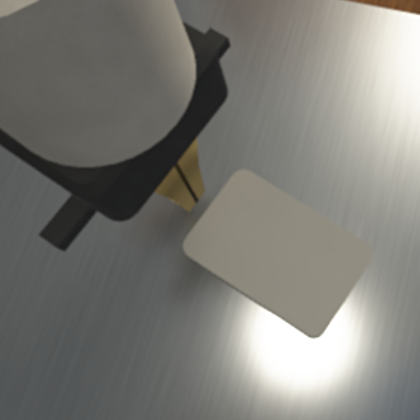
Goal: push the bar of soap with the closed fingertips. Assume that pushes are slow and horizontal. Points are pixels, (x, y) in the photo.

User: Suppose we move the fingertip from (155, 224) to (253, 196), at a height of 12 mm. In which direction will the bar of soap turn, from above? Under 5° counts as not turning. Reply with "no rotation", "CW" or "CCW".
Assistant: CW
